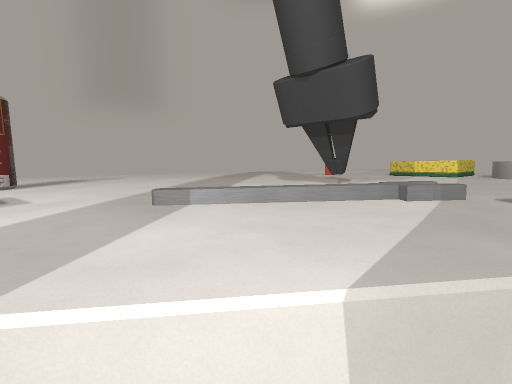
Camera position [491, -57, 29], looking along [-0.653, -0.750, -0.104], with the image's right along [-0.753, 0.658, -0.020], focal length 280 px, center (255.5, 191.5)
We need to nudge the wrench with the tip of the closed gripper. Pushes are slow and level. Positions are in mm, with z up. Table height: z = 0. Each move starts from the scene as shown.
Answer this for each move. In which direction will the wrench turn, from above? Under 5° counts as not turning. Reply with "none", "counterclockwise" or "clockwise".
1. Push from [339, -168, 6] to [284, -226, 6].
clockwise
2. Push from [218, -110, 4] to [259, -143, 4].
none
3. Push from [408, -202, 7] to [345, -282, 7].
clockwise
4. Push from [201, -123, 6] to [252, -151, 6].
none
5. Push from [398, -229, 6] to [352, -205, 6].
none
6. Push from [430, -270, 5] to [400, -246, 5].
none
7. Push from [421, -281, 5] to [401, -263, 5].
none
